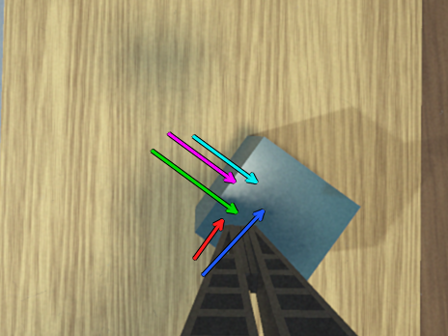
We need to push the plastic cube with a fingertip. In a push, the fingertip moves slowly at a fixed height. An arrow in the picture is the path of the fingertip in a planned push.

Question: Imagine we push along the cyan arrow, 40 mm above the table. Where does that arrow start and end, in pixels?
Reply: From (193, 136) to (255, 181)

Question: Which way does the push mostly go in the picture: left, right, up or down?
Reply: right

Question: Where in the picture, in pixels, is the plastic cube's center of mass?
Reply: (265, 206)

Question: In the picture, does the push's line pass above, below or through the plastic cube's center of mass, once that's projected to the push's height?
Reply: Above it

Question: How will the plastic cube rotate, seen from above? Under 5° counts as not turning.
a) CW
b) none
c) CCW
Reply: a
